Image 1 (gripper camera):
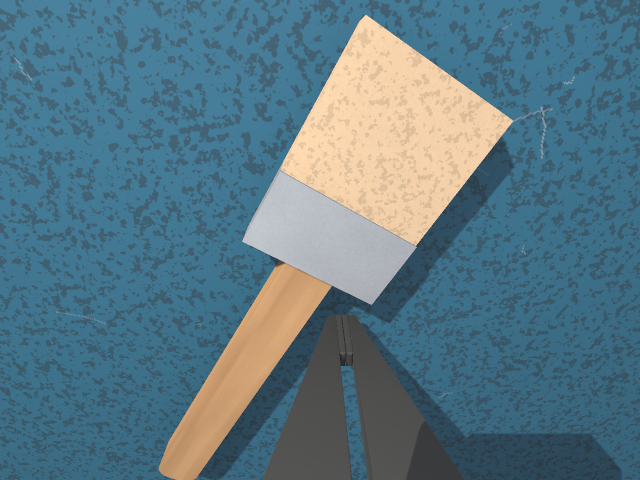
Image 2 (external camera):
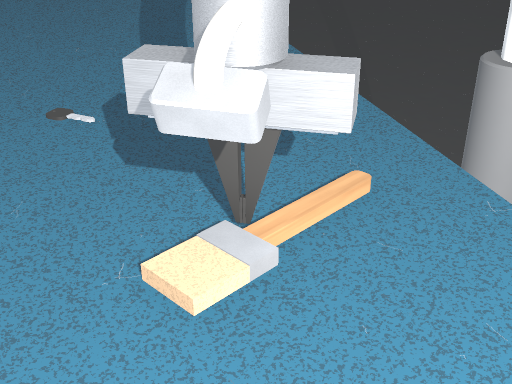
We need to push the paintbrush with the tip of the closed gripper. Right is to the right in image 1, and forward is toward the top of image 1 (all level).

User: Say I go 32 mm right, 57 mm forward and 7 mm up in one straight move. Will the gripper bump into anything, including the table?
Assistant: Yes.
